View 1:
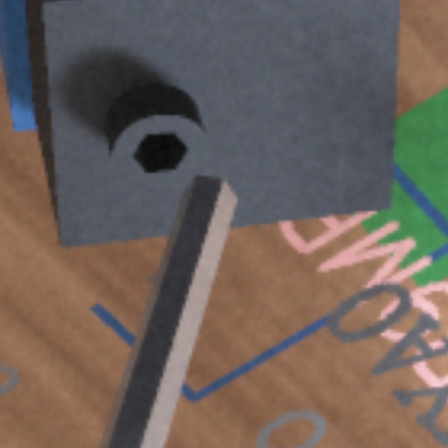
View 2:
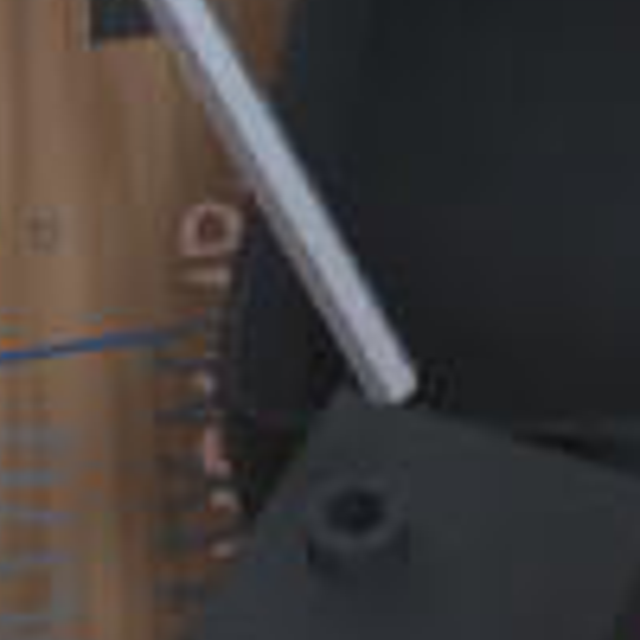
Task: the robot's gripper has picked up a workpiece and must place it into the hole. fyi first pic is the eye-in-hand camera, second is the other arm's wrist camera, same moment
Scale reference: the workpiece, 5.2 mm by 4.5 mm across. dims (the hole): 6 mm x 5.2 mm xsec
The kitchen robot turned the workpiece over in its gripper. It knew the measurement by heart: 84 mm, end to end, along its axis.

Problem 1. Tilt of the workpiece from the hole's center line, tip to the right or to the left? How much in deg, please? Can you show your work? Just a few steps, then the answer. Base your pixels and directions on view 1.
Tip at x=211, y=192
30 mm back along its center line: x=138, y=425
If it were straight, that would be at x=286, y=436
The difference has a component of 139.9 px to the left
At about 11.94 px/mm, that's 139.9 / 11.94 = 11.7 mm
Its back end leans asin(11.7 / 30) = 23° that way, so its tip points to the right
Final answer: 23 degrees right
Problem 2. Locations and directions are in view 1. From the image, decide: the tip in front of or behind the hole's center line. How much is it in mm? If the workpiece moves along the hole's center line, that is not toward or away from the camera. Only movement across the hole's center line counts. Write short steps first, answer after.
View 1: tip at x=211, y=192, hole at x=160, y=152
View 2: tip at x=396, y=389, hole at x=355, y=510
Let g be the gap along the axis, d the offset away from view 1's camera, and s the offset to the right in view 1
s ≈ 3.8 mm
In view 1 it looks 4.9 mm out along the axis: 0.67 g + 0.74 d - 0.01 s = 4.9
In view 2 it looks 10.3 mm out along the axis: 0.64 g - 0.72 d - 0.28 s = 10.3
Solving: g = 12.5 mm, d = -4.7 mm
Final answer: 4.7 mm in front
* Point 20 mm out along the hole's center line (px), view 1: x=199, y=291
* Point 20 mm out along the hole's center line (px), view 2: x=336, y=365
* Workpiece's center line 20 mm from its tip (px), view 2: x=302, y=222
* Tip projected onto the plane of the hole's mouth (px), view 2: x=406, y=478
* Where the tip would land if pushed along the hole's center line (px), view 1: x=186, y=110
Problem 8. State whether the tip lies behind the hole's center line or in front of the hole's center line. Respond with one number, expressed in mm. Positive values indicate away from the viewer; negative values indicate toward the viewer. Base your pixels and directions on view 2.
3.1
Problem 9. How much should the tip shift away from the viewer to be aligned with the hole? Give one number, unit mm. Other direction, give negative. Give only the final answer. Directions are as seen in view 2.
-3.1
